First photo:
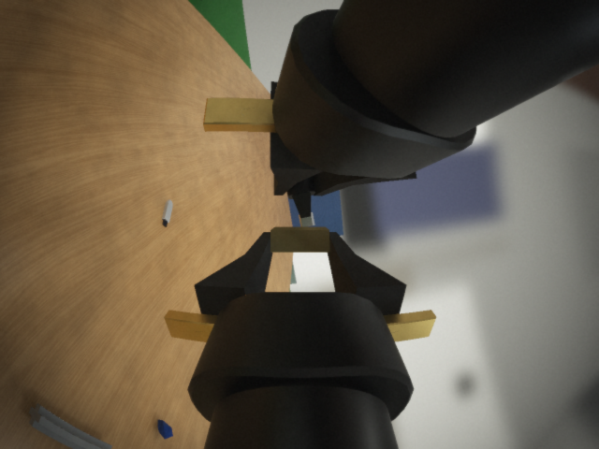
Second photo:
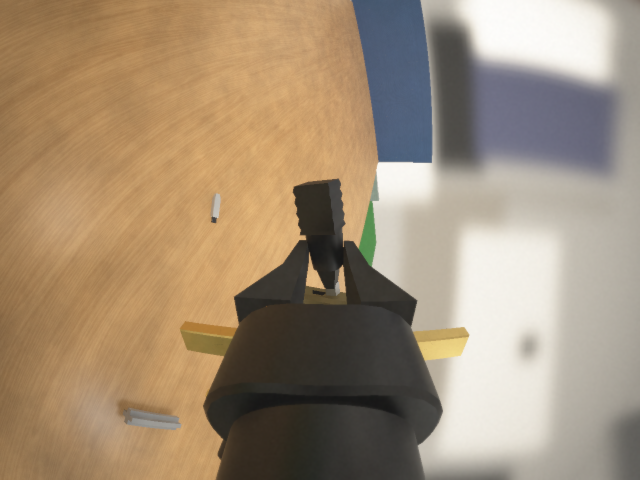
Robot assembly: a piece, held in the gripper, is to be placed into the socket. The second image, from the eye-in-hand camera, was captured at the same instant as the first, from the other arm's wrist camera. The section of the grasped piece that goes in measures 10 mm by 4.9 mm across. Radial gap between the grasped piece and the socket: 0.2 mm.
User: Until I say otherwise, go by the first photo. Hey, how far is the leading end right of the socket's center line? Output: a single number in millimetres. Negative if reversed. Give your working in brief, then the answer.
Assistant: Leading end at (307, 226), socket at (293, 227)
Gap along the axis ≈ 1.1 mm
Pushed straight in, it lands at (307, 227)
Its miss has a component of 14.4 px right
Scale that way ≈ 1.45 px/mm
Offset = 14.4 / 1.45 = 9.9 mm
Answer: 9.9
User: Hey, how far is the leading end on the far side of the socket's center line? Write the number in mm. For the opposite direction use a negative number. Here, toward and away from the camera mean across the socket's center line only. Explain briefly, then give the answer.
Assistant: The first photo: leading end at (307, 226), socket at (293, 227)
The second photo: leading end at (332, 294), socket at (318, 292)
Let g be the gap along the axis, d the offset away from the first photo's camera, and s the offset to the right in the first photo
s ≈ 9.9 mm
In the first photo it looks 1.1 mm out along the axis: 0.99 g - 0.14 d = 1.1
In the second photo it looks -0.2 mm out along the axis: 0.87 g + 0.47 d - 0.11 s = -0.2
Solving: g = 1.1 mm, d = -0.1 mm
Answer: -0.1
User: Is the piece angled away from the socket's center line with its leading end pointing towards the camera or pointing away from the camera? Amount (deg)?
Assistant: 4 degrees away
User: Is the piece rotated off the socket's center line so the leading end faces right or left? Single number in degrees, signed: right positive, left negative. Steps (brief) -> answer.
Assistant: Leading end at (307, 226)
30 mm back along its center line: (299, 185)
If it were straight, that would be at (307, 185)
The difference has a component of 7.7 px left
At about 1.4 px/mm, that's 7.7 / 1.4 = 5.5 mm
Its rear end leans asin(5.5 / 30) = 11° that way, so its leading end points right
Answer: 11
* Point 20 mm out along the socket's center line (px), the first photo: (293, 199)
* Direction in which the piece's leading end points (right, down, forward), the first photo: [0.18, 0.98, -0.09]
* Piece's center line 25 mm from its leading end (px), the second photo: (327, 261)
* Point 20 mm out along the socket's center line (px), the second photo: (320, 267)
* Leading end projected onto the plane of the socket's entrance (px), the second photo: (332, 295)
